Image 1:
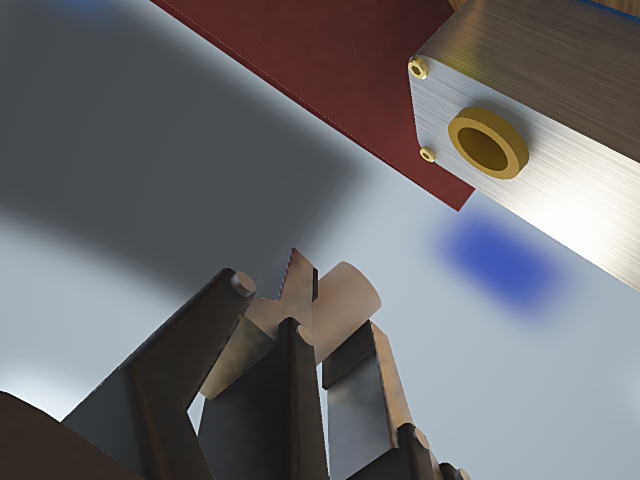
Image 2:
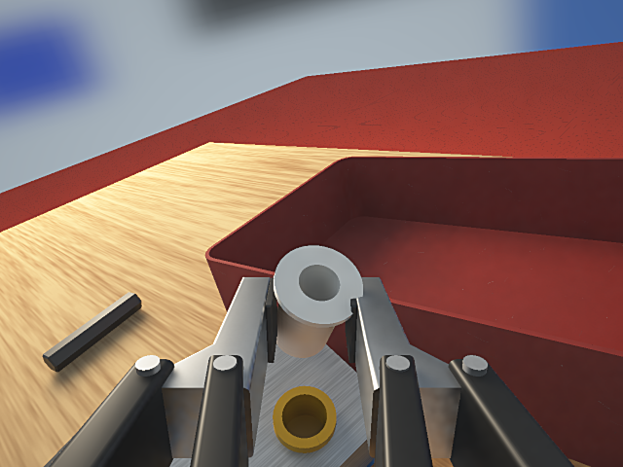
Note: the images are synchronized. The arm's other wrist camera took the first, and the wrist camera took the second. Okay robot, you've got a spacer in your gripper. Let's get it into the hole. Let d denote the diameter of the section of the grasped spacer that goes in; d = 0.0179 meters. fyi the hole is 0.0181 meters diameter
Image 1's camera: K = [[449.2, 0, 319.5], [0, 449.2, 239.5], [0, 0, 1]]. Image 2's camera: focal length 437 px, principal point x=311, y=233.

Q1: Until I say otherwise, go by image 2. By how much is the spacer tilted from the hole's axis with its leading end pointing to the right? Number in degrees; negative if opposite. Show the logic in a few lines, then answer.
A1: Leading end at x=300, y=331
20 mm back along its center line: x=312, y=300
If it were straight, that would be at x=299, y=289
The difference has a component of 12.7 px to the right
At about 3.51 px/mm, that's 12.7 / 3.51 = 3.6 mm
Its back end leans asin(3.6 / 20) = 10° that way, so its leading end points to the left
Answer: -10
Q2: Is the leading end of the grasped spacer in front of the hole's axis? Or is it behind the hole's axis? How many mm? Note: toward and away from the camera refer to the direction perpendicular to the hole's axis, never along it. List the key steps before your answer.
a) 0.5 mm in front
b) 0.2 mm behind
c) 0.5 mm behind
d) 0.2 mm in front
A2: Image 2: leading end at x=300, y=331, hole at x=304, y=415
Image 1: leading end at x=359, y=285, hole at x=481, y=149
Let g be the gap along the axis, d the offset away from image 2's camera, and s the offset to the right in image 2
s ≈ -0.7 mm
In image 2 it looks 24.8 mm out along the axis: 0.44 g + 0.9 d = 24.8
In image 1 it looks 50.1 mm out along the axis: 0.9 g + 0.42 d - 0.16 s = 50.1
Solving: g = 55.3 mm, d = 0.5 mm
Answer: c
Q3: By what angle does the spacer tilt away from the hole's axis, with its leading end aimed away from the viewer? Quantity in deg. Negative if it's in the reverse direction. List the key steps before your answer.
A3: Leading end at x=300, y=331
20 mm back along its center line: x=312, y=300
If it were straight, that would be at x=299, y=289
The difference has a component of 9.9 px toward the viewer
At about 2.69 px/mm, that's 9.9 / 2.69 = 3.7 mm
Its back end leans asin(3.7 / 20) = 11° that way, so its leading end points away from the viewer
Answer: 11
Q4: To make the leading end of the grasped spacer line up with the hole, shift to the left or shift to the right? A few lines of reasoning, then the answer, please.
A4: Leading end at x=300, y=331, hole at x=304, y=415
Gap along the axis ≈ 55.5 mm
Pushed straight in, it lands at x=302, y=413
Its miss has a component of 1.7 px to the left
Scale that way ≈ 2.49 px/mm
Offset = 1.7 / 2.49 = 0.7 mm
Answer: right
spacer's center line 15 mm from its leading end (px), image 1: x=321, y=318
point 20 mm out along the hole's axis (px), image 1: x=438, y=196
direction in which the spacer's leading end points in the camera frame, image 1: [0.74, -0.60, 0.31]
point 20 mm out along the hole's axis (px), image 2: x=304, y=390
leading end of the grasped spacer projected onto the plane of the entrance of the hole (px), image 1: x=481, y=151
